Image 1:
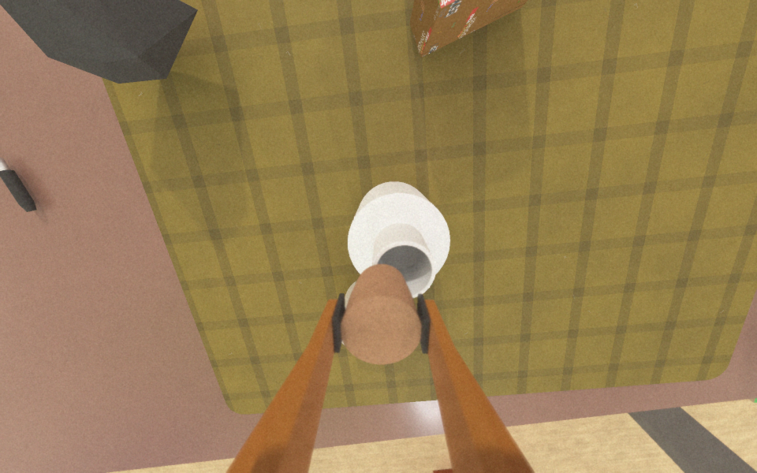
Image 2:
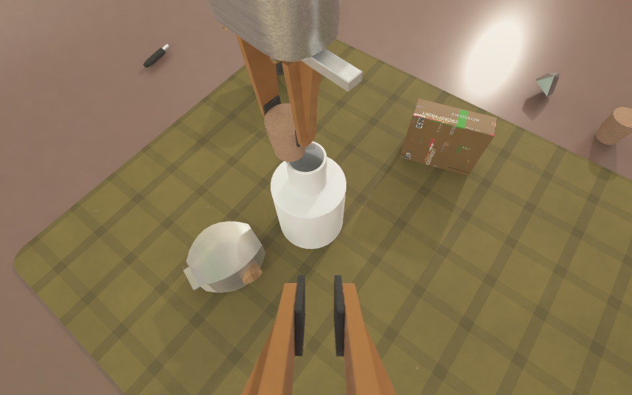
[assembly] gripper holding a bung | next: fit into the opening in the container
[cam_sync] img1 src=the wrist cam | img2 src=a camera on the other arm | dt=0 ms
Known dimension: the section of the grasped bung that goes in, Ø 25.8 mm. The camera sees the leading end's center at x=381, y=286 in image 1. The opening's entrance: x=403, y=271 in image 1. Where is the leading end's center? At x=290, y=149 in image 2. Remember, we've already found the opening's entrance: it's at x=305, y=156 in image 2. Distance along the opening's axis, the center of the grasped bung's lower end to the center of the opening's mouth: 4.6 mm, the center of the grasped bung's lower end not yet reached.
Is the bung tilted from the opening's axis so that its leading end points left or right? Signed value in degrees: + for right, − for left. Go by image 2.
0.0
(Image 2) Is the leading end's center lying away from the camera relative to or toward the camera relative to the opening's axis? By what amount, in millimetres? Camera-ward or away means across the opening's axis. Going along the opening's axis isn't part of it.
4.9 mm away
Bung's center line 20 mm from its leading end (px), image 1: x=381, y=312
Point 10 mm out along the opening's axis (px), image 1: x=405, y=281
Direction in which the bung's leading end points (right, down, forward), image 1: [0.01, -0.30, 0.95]
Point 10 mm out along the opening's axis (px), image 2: x=305, y=148
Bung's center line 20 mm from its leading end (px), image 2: x=287, y=130
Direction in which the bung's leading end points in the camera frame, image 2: [0.02, 0.48, 0.88]
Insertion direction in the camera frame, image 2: [0.02, 0.48, 0.88]
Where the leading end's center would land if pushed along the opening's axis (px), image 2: x=290, y=152
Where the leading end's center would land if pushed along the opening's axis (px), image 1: x=381, y=281
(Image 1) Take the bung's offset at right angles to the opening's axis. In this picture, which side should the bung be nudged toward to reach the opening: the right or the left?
It should be nudged toward the right.
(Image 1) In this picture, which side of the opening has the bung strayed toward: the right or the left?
It has strayed toward the left.
